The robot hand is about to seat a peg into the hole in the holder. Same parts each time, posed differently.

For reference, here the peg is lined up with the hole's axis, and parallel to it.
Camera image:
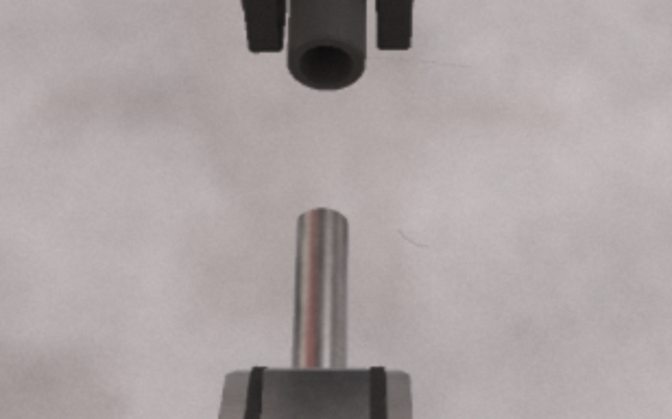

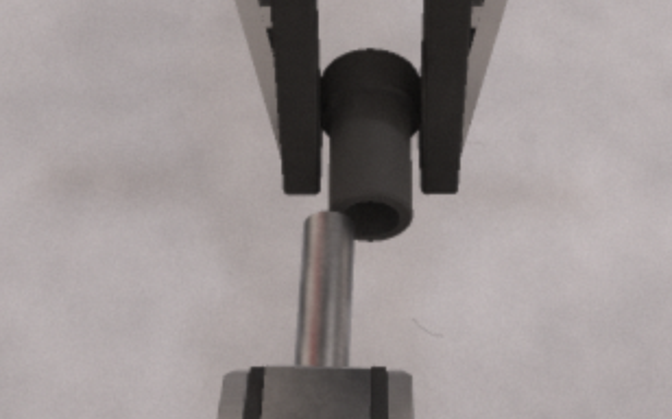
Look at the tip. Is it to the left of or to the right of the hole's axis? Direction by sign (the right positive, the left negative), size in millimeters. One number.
-5
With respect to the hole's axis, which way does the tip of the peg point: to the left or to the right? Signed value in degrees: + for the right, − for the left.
2
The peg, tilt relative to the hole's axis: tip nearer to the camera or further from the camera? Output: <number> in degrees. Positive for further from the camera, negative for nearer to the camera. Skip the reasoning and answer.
2

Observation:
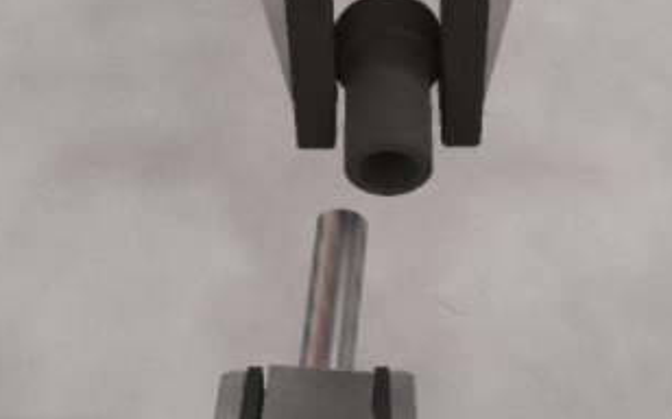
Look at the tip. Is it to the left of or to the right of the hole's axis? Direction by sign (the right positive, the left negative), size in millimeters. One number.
-6
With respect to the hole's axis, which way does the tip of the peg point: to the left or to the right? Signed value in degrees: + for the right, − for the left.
5
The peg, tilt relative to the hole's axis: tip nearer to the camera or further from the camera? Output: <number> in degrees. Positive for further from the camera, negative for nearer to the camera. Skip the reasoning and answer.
0

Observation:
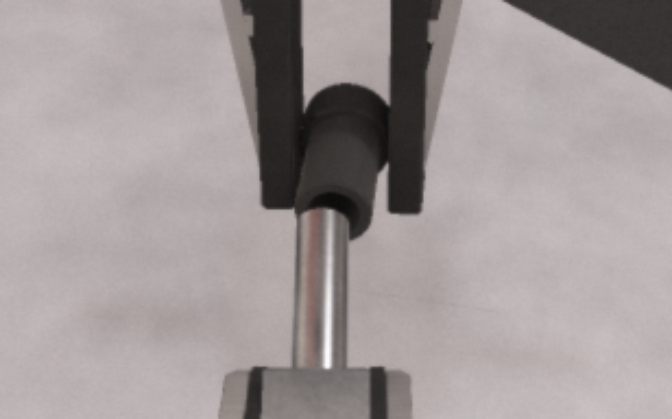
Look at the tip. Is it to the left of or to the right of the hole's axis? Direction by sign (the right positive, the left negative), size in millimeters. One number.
-1
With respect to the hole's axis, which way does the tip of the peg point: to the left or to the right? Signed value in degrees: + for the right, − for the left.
-7
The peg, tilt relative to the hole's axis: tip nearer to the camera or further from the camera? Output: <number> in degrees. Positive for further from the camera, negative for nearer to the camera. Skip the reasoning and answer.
-15

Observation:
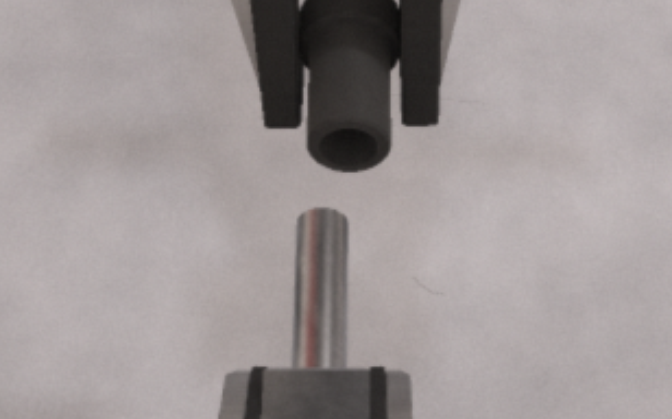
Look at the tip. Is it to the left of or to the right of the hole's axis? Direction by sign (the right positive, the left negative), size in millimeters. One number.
-3
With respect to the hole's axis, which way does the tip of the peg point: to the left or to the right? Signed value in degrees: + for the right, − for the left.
0
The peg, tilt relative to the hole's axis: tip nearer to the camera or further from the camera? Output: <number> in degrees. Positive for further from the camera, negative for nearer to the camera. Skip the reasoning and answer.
0

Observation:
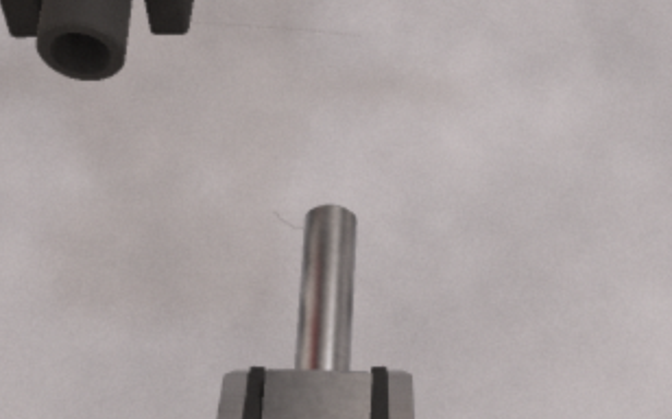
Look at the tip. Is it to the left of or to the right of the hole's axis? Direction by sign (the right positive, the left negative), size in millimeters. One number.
34
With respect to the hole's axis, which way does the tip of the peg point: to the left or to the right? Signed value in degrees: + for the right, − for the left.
2
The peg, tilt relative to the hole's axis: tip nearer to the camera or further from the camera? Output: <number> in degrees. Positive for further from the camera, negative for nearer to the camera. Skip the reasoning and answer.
0

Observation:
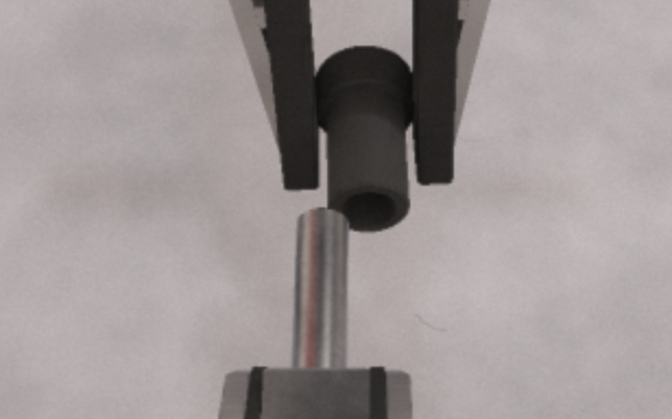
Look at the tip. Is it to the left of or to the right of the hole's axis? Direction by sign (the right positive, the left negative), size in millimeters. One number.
-6
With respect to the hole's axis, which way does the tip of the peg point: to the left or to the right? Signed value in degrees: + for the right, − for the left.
2
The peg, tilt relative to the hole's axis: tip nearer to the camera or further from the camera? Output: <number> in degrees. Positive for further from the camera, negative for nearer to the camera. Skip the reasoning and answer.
0

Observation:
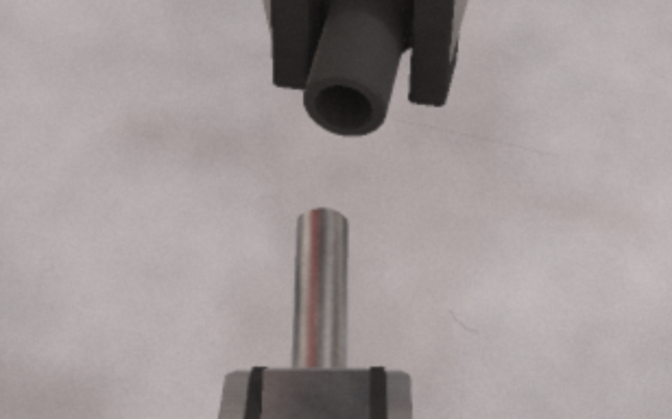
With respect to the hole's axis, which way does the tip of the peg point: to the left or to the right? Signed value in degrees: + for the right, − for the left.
-11
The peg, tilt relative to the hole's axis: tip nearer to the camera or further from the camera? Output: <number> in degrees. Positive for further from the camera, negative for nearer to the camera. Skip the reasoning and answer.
-2
